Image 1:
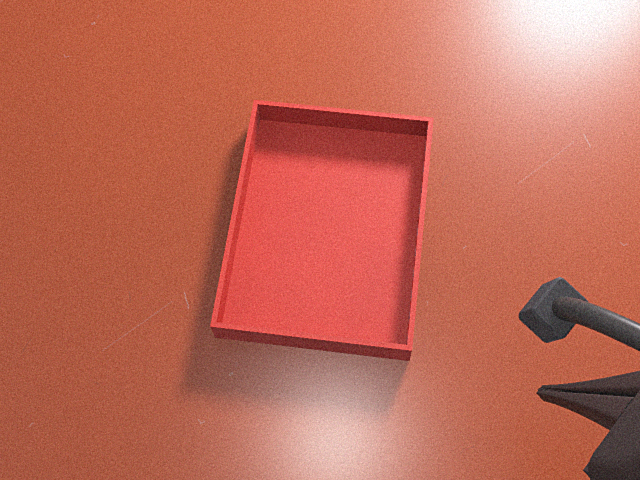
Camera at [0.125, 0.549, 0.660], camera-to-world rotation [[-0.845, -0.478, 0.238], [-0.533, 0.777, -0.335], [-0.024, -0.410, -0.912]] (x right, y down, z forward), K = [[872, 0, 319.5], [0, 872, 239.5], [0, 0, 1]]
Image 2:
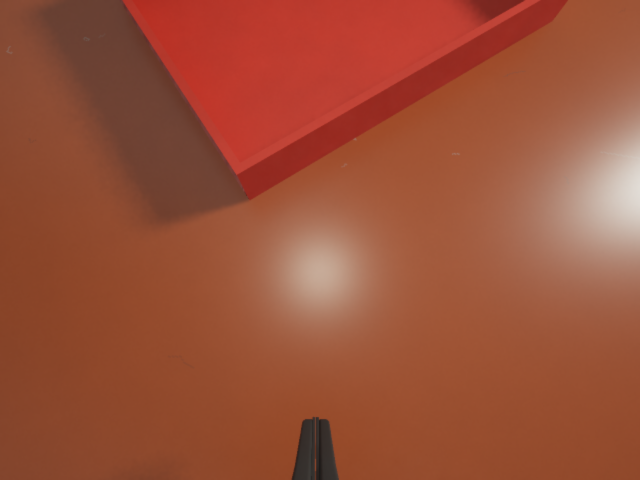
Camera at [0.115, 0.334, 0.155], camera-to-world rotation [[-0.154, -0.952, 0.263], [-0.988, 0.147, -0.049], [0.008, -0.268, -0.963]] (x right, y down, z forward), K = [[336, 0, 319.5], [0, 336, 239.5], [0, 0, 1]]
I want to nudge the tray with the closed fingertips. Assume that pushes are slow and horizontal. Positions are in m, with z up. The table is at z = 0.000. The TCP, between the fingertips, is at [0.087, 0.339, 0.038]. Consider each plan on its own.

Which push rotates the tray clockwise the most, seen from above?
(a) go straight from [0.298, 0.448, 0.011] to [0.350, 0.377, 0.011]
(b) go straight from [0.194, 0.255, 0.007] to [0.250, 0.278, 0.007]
(a)
